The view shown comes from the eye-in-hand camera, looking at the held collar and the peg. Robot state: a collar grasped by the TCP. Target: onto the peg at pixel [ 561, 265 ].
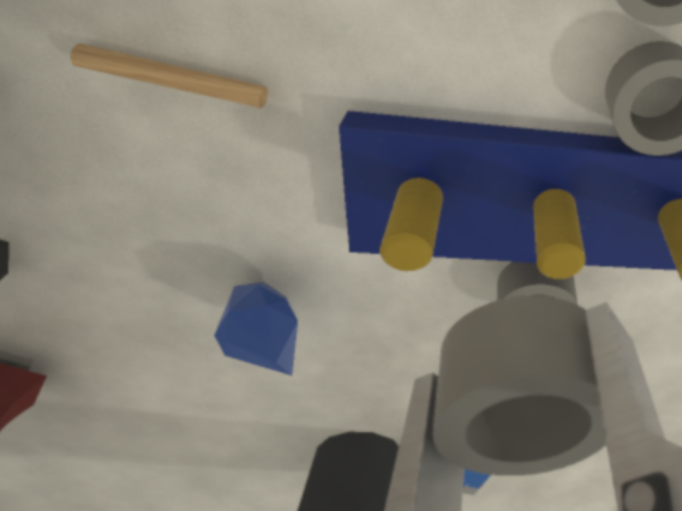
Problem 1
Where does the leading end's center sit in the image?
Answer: [524, 349]

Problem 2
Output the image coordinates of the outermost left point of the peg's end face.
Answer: [542, 267]

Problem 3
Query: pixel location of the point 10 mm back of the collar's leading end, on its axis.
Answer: [526, 389]

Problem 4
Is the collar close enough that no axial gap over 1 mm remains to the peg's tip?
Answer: no

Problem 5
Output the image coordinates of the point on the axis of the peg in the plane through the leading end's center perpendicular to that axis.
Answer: [578, 406]

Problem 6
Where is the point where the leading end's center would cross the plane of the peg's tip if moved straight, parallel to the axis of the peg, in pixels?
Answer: [520, 211]

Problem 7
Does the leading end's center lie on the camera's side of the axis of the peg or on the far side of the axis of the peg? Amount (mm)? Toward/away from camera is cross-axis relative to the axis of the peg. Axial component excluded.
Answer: 25.7 mm to the camera's side

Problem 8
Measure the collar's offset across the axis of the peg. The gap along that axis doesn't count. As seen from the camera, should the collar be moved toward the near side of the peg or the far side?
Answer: far

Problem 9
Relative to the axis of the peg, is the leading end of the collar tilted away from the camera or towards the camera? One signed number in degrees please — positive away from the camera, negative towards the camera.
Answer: -2
